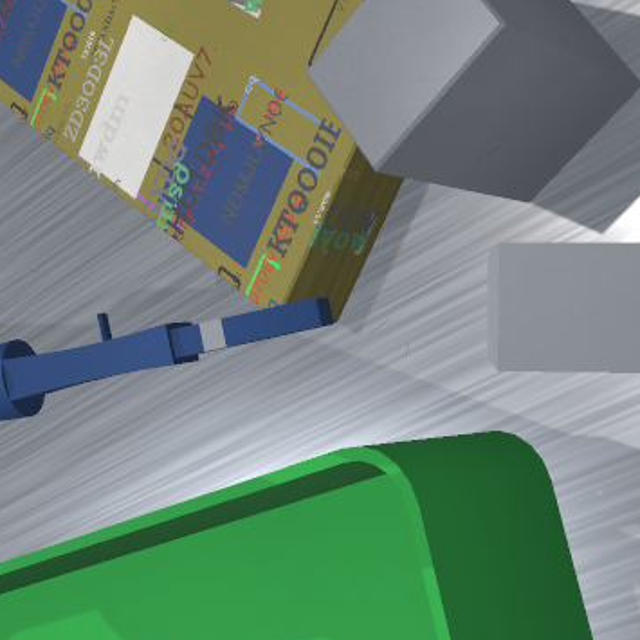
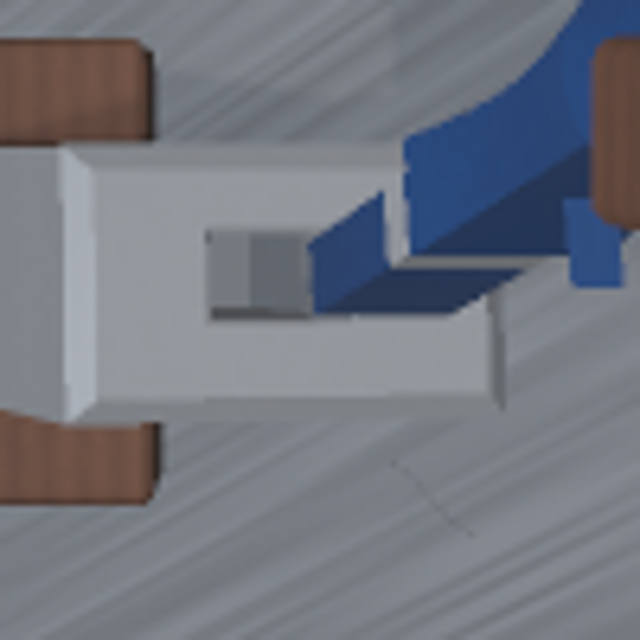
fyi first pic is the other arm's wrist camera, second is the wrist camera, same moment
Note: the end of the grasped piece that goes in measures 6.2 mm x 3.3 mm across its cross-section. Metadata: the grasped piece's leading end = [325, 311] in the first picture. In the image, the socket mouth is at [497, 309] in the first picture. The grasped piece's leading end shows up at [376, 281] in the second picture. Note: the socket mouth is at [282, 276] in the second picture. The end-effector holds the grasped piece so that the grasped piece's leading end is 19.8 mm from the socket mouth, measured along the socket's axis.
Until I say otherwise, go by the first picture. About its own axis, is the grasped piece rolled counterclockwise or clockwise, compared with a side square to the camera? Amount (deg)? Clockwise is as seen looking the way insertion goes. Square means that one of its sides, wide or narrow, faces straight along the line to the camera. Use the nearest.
Counterclockwise, 2°
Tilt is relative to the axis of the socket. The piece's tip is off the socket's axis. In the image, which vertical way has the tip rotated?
Up
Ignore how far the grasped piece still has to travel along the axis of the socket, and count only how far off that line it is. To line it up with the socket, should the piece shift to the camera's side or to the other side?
the other side
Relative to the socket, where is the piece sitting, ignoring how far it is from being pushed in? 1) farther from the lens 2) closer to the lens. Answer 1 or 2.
2
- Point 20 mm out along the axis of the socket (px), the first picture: [327, 308]
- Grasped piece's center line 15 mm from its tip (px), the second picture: [486, 210]
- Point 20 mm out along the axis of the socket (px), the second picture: [416, 288]
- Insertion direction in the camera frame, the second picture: [-0.16, 0.10, 0.98]
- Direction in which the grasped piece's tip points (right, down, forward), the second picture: [-0.14, 0.32, 0.94]
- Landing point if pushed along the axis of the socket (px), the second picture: [247, 270]
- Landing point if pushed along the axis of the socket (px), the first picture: [495, 312]
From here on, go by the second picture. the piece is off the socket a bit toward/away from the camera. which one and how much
toward, 2 mm
